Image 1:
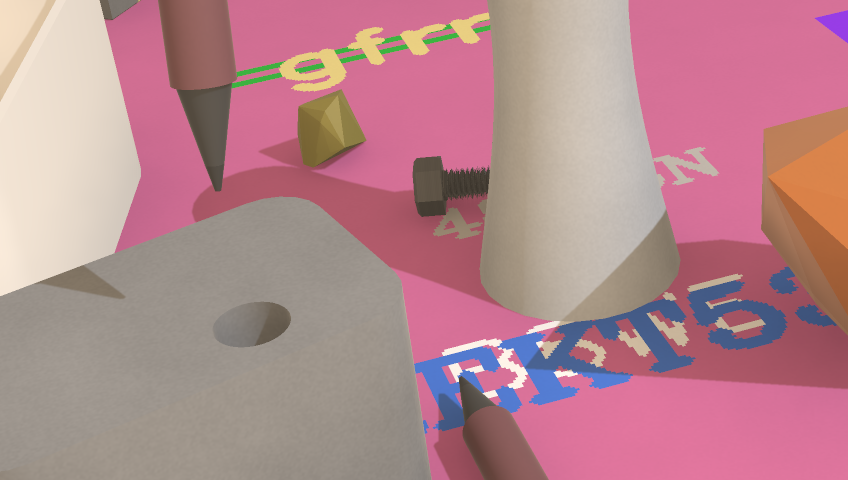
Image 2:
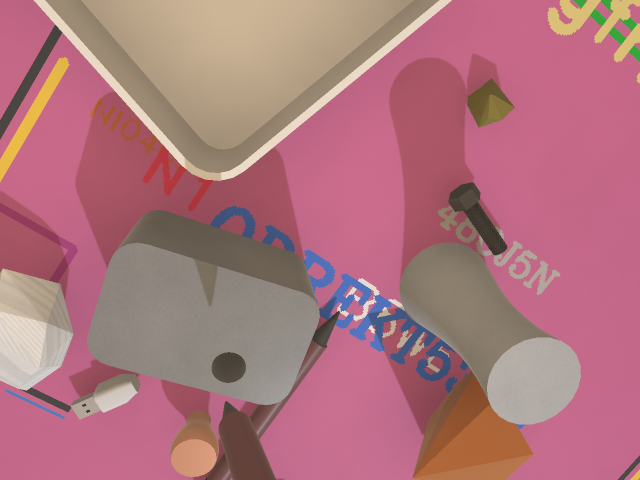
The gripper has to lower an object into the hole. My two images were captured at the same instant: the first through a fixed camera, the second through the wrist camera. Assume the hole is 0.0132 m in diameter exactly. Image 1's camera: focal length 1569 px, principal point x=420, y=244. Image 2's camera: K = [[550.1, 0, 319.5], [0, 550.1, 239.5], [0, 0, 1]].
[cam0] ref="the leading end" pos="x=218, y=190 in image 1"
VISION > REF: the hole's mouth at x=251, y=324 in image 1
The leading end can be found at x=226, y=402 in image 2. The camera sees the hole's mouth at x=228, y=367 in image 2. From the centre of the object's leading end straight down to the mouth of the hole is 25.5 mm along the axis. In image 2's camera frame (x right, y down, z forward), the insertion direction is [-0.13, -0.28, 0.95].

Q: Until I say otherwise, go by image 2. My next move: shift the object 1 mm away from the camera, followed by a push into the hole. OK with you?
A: Not yet. Swing the object's back end 10° left and 8° away from the camera, pivoting on its leading end. Then make that move, and push it straight in.
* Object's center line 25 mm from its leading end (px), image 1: x=197, y=35
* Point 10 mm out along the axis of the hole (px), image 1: x=240, y=273
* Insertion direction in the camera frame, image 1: [0.12, 0.85, 0.52]
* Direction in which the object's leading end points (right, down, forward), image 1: [0.09, 0.94, 0.32]
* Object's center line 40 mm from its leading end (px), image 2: x=249, y=466
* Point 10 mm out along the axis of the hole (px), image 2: x=228, y=381
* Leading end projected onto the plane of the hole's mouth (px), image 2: x=228, y=365
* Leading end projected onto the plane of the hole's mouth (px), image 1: x=246, y=322

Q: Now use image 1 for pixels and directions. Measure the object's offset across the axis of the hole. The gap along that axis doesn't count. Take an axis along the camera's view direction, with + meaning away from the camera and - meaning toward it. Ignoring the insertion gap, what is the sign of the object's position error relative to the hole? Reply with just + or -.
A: +

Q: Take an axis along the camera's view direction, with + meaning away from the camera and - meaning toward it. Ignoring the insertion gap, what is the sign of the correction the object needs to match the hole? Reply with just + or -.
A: -

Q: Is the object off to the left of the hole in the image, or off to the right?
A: It's off to the left.

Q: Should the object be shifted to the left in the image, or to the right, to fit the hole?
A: It should be shifted to the right.
